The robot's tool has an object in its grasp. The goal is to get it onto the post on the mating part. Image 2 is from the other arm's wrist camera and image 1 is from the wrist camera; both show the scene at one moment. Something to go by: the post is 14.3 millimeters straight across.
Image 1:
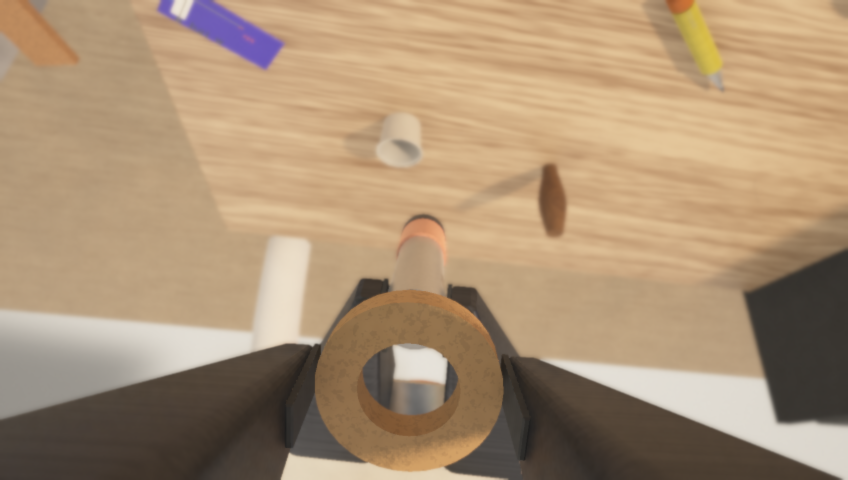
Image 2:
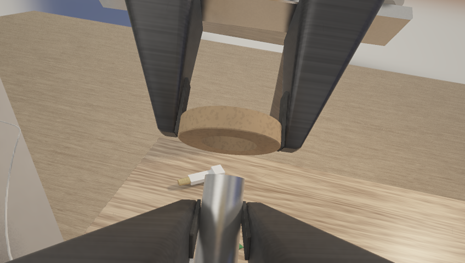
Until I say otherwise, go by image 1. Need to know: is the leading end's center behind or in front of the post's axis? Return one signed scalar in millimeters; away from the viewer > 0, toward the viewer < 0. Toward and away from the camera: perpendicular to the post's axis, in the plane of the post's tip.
6.7
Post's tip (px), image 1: [414, 320]
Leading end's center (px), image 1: [410, 372]
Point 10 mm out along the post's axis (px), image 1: [411, 340]
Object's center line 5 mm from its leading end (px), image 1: [409, 385]
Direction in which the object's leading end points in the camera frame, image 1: [0.02, -0.25, 0.97]
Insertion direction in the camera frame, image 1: [0.02, -0.25, 0.97]
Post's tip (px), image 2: [224, 177]
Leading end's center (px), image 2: [229, 144]
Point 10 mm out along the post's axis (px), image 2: [227, 149]
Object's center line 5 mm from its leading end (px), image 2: [230, 130]
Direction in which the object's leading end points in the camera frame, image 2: [-0.10, 0.96, -0.28]
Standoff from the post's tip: 10.6 mm
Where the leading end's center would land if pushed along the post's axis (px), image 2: [225, 174]
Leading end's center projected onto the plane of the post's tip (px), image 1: [413, 348]
